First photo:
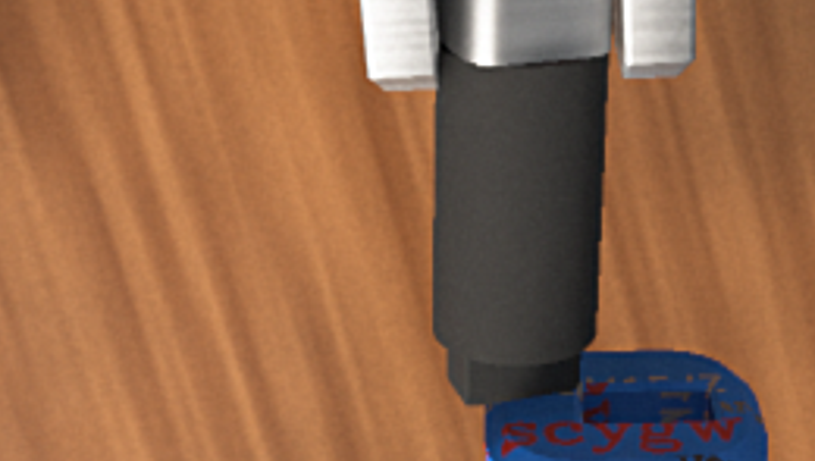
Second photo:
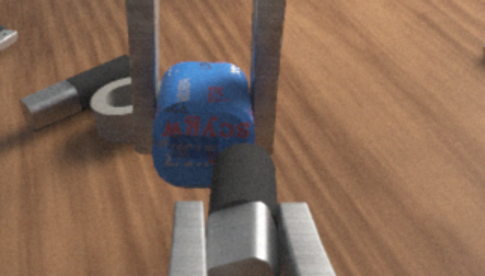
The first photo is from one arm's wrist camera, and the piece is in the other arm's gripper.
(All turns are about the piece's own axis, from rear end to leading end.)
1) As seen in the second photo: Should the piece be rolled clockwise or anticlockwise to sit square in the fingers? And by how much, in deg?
19.5° clockwise
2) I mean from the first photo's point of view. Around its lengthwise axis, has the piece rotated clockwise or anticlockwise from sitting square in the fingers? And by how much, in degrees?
19.5° anticlockwise
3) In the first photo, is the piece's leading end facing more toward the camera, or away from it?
Away
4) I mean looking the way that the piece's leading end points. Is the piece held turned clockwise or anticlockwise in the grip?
Anticlockwise
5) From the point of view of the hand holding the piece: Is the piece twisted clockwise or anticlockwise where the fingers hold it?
Anticlockwise
